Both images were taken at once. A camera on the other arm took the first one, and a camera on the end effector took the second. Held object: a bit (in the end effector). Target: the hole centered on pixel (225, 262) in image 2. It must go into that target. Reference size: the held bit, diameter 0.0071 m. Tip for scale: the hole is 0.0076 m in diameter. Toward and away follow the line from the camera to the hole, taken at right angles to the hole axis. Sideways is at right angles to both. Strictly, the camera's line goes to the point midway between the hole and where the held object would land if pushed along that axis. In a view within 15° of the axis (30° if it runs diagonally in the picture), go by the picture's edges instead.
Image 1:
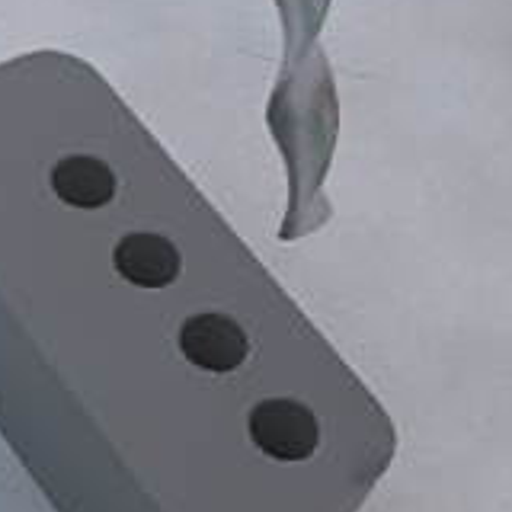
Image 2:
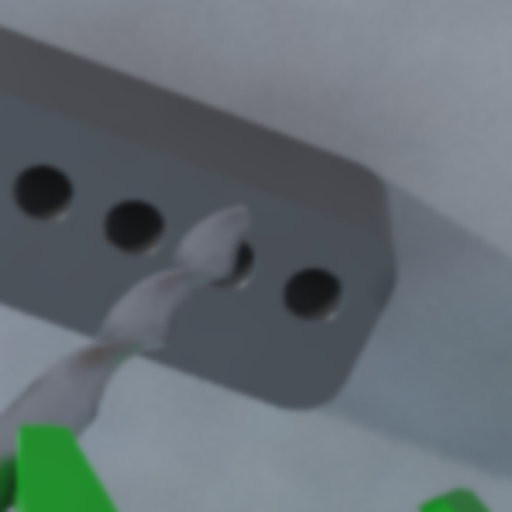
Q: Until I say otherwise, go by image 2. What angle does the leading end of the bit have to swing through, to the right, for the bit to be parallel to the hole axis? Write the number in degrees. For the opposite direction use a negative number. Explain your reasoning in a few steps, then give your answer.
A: Leading end at (234, 229)
50 mm back along its center line: (33, 432)
If it were straight, that would be at (217, 467)
The difference has a component of 188.4 px to the left
At about 10.58 px/mm, that's 188.4 / 10.58 = 17.8 mm
Its rear end leans asin(17.8 / 50) = 21° that way, so its leading end points to the right
Answer: -21
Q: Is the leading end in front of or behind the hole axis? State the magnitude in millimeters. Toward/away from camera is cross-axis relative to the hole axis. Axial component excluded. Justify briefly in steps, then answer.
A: Image 2: leading end at (234, 229), hole at (225, 262)
Image 1: leading end at (304, 223), hole at (215, 341)
Let g be the gap along the axis, d the offset away from image 2's camera, and s the offset to the right in image 2
s ≈ 0.9 mm
In image 2 it looks -4.0 mm out along the axis: 0.46 g + 0.89 d = -4.0
In image 1 it looks 14.9 mm out along the axis: 0.61 g - 0.77 d - 0.2 s = 14.9
Solving: g = 11.5 mm, d = -10.5 mm
Answer: In front, 10.5 mm
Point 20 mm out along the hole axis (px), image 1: (266, 226)
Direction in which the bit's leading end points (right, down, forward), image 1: [0.19, 0.69, 0.69]
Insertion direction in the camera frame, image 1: [-0.09, 0.52, 0.85]
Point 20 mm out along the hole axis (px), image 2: (219, 340)
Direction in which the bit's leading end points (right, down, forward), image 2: [0.51, -0.35, 0.79]
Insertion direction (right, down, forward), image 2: [0.17, -0.40, 0.90]
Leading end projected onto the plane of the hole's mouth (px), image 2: (236, 188)
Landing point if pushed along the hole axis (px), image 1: (274, 287)
